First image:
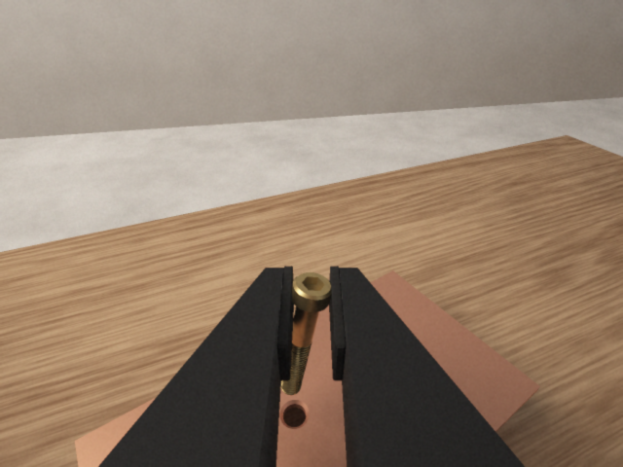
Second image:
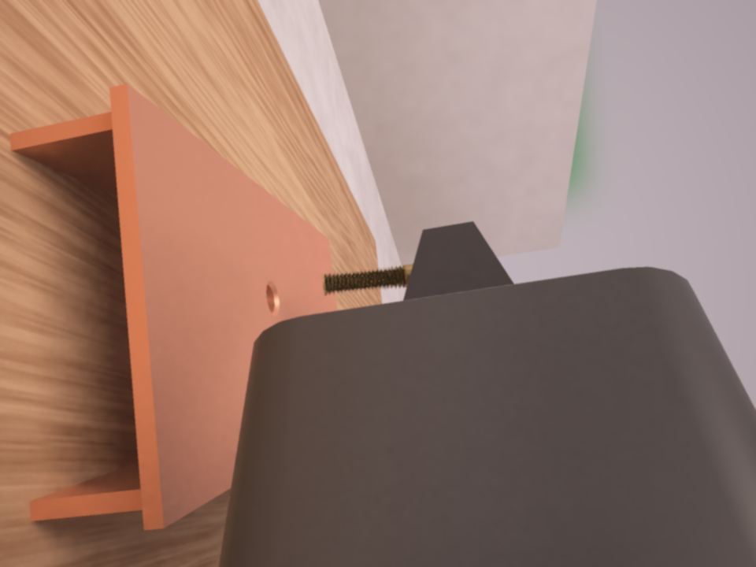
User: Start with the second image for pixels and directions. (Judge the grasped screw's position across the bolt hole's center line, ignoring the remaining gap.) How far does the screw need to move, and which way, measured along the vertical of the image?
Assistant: 2 mm toward the bottom

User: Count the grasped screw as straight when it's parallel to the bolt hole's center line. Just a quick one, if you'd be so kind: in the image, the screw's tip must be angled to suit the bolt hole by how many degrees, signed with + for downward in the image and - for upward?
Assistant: +3°

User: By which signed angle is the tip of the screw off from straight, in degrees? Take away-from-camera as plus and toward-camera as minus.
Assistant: -10°

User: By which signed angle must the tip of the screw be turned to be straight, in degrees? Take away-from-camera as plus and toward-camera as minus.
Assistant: +10°
